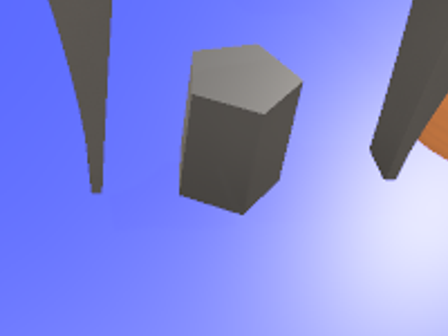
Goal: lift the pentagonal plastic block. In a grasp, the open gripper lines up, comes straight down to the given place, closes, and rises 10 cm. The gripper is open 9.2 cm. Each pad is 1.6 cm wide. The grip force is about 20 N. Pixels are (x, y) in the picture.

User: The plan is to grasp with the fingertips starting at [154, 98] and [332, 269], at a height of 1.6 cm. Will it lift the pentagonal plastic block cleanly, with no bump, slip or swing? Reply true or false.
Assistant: true
